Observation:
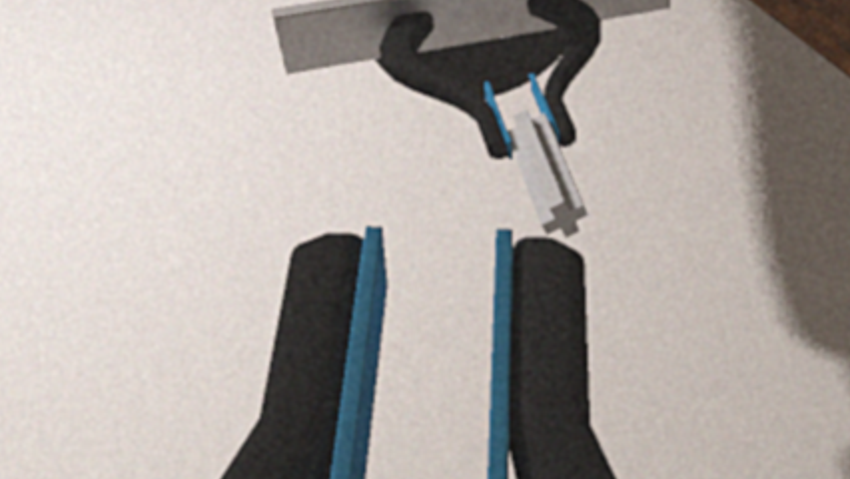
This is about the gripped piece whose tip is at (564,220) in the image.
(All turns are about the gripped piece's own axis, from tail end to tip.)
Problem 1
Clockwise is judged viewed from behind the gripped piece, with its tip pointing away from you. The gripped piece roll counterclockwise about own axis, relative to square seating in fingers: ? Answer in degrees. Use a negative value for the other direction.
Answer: -19.9

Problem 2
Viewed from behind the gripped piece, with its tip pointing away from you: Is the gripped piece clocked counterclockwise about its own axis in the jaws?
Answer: No

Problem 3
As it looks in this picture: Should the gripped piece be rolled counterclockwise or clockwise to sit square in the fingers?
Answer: Clockwise
